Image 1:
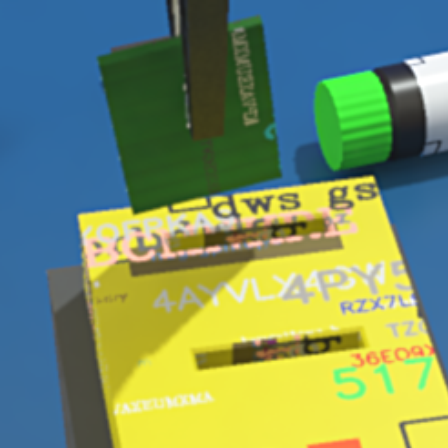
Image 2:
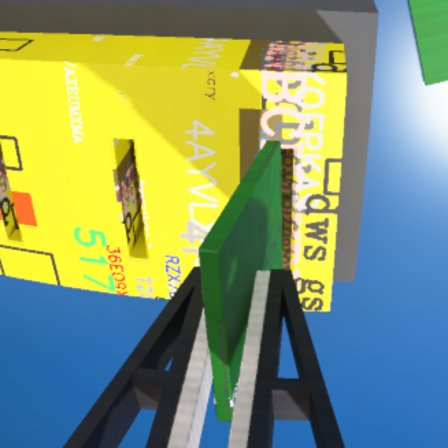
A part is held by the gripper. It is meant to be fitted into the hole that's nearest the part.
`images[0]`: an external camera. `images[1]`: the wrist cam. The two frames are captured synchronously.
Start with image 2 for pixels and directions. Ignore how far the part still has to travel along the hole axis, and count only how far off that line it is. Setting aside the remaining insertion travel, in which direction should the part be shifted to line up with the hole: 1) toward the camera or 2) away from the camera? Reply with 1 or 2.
2
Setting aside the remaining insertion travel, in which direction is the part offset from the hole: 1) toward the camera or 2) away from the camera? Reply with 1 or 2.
1
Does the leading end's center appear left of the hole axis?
yes
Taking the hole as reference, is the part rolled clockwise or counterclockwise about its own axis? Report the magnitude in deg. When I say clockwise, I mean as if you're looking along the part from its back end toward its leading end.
counterclockwise, 2°
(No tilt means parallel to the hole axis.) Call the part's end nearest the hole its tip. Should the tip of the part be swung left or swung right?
It should be swung left.
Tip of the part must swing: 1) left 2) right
1
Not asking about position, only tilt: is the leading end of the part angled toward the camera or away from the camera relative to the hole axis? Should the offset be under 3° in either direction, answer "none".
away
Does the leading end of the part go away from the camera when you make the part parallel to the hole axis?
no
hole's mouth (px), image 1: (248, 232)
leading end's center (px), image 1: (206, 192)
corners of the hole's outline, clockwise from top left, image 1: (167, 235), (324, 214), (329, 229), (170, 250)
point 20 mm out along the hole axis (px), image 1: (247, 131)
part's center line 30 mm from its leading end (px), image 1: (181, 49)
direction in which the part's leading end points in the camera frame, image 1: [0.15, 0.52, 0.84]
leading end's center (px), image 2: (275, 214)
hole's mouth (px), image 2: (280, 215)
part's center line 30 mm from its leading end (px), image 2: (221, 336)
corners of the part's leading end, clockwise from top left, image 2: (267, 139), (281, 140), (283, 280), (270, 278)
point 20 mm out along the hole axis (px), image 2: (271, 292)
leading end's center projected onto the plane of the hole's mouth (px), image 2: (279, 182)
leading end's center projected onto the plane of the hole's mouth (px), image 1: (207, 239)
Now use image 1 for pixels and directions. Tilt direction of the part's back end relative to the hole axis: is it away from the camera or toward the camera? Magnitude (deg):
toward, 8°
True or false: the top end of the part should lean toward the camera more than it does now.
False
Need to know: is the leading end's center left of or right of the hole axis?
left
